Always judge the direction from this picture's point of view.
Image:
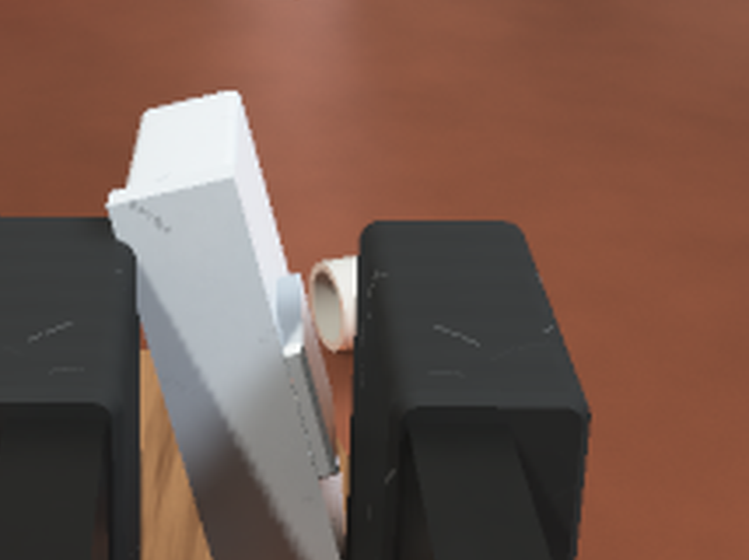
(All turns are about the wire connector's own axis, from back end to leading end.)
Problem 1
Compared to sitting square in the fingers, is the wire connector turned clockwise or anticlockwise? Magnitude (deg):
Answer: 15° anticlockwise
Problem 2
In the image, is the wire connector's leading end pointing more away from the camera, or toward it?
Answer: away
